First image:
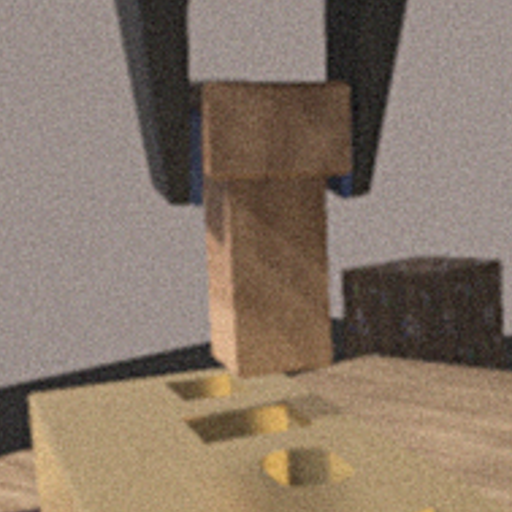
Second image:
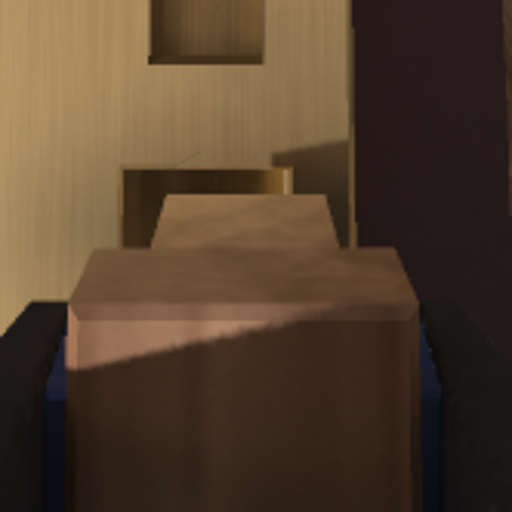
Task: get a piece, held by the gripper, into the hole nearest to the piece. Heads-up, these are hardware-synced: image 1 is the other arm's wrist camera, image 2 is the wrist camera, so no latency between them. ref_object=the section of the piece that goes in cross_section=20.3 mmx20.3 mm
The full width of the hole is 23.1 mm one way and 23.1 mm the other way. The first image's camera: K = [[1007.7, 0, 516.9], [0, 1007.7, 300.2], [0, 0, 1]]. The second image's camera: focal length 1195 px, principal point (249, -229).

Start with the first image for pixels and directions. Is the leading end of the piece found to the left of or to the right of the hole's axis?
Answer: right

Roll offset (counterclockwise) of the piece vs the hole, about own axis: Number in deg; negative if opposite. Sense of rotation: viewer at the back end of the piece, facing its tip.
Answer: 0

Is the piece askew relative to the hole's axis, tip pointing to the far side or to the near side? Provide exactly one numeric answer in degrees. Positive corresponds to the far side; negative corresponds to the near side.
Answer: +4

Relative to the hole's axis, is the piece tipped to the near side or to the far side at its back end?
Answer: near side

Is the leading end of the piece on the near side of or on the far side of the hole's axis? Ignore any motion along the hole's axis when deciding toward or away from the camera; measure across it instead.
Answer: far side

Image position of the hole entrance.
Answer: (249, 420)

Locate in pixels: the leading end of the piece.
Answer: (271, 362)

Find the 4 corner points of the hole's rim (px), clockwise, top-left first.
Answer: (183, 417), (285, 401), (318, 424), (208, 442)

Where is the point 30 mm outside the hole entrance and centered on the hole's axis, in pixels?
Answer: (239, 283)

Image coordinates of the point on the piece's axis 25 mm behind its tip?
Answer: (266, 249)

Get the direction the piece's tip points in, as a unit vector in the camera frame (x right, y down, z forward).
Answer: [-0.01, 0.98, 0.21]

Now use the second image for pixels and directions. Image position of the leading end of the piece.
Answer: (245, 274)

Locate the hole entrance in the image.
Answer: (204, 258)

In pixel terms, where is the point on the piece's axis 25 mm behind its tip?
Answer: (244, 341)

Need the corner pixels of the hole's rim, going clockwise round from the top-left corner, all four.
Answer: (122, 170), (288, 170), (289, 348), (119, 347)

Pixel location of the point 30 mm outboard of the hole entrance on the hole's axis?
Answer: (193, 313)

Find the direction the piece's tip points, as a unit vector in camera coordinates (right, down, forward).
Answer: [0.00, 0.13, 0.99]

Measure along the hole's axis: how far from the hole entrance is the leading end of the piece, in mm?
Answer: 12.1 mm

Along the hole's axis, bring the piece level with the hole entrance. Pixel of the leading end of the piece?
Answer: (246, 254)

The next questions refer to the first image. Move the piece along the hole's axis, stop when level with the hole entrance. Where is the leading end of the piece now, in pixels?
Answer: (275, 416)
